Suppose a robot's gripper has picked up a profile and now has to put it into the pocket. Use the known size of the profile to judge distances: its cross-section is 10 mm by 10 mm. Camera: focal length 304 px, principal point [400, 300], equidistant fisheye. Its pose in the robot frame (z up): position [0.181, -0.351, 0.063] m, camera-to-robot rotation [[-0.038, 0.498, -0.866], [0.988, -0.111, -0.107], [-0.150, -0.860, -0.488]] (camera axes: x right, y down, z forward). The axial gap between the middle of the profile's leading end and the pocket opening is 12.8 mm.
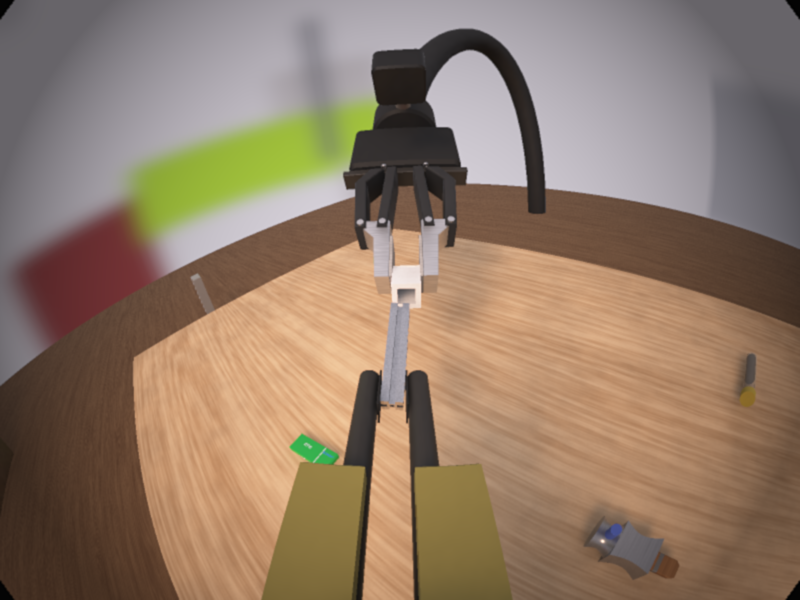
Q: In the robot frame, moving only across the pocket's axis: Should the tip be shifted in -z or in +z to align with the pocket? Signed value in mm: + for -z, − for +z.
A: 0.5
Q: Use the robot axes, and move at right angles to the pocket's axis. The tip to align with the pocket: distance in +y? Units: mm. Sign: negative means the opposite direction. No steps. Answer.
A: 3.1
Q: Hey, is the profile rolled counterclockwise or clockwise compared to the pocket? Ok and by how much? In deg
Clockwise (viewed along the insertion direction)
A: 3 deg clockwise
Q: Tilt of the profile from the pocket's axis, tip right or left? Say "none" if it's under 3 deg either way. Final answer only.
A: none
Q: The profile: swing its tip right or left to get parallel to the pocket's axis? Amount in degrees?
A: 2 deg left
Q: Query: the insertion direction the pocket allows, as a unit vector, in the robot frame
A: [-1.00, 0.00, 0.05]
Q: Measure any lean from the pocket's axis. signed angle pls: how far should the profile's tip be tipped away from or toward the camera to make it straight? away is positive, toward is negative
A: +16°
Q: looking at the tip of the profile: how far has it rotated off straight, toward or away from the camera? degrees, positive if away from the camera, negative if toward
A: -16°
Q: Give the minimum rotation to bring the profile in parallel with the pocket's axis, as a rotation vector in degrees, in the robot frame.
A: [0, -15, 5]
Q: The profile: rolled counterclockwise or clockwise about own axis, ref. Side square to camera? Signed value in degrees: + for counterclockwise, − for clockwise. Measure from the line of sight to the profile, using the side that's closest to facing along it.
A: 4
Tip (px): [400, 308]
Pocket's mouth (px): [406, 296]
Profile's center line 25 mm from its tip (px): [397, 347]
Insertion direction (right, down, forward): [0.03, -0.54, 0.84]
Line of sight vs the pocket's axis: 32 deg
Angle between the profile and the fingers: 28 deg
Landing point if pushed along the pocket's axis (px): [401, 296]
